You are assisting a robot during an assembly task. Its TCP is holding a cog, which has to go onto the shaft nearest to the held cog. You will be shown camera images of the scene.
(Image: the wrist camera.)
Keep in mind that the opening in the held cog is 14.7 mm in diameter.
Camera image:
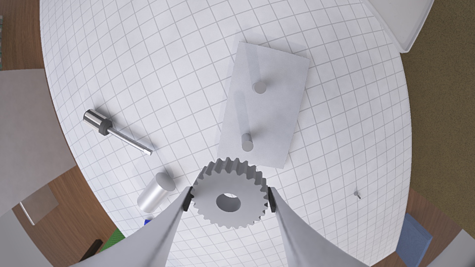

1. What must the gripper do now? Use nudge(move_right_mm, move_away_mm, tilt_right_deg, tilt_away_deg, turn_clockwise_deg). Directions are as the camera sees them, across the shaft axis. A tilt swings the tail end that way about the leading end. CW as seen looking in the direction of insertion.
nudge(14.0, -4.1, 7, -4, 0)
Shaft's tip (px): x=247, y=146
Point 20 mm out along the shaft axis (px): x=248, y=153
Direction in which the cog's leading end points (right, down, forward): [0.12, -0.32, 0.94]
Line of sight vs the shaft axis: 19°
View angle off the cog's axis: 37°
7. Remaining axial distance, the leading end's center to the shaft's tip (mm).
Unclear at this size: roughly 62 to 82 mm. A closer look would help.
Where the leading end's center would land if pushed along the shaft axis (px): x=233, y=150
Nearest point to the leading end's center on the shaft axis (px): x=253, y=182
